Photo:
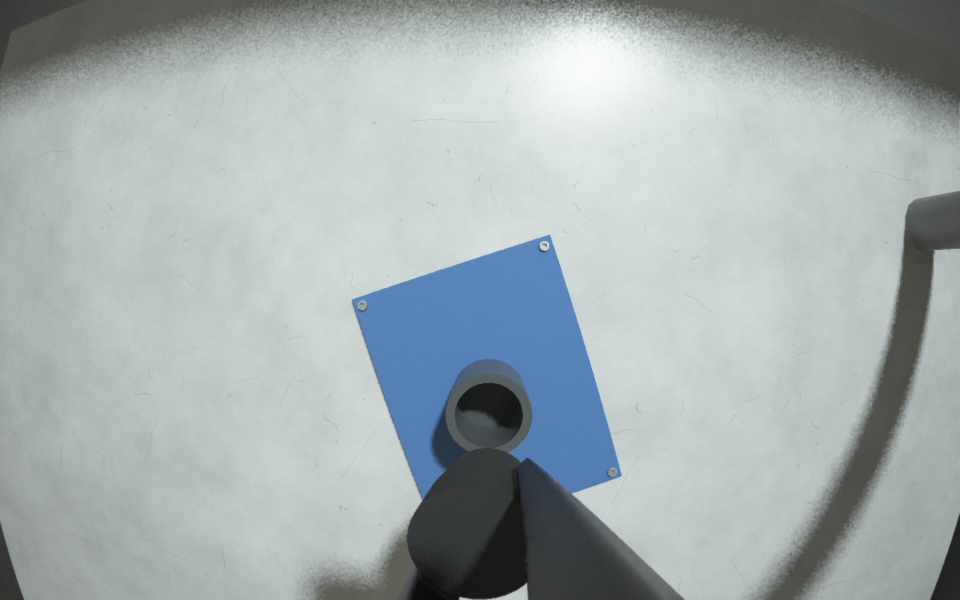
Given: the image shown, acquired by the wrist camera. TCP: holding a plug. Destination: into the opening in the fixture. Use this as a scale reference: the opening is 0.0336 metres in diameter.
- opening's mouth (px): (488, 415)
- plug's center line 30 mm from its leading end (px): (477, 532)
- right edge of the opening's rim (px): (522, 415)
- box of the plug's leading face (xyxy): [446, 448, 530, 523]
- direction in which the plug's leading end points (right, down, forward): [0.11, -0.06, 0.99]
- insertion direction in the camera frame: [0.02, -0.03, 1.00]
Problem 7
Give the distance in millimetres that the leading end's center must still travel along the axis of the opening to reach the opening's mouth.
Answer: Can't tell exactly when looking along the axis: probably 73 to 99 mm. A look from the side would settle it.
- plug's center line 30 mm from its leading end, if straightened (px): (488, 530)
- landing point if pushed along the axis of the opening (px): (488, 416)
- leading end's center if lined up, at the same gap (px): (488, 486)
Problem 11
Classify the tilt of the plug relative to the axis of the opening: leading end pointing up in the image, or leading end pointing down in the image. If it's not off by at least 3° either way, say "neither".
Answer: neither
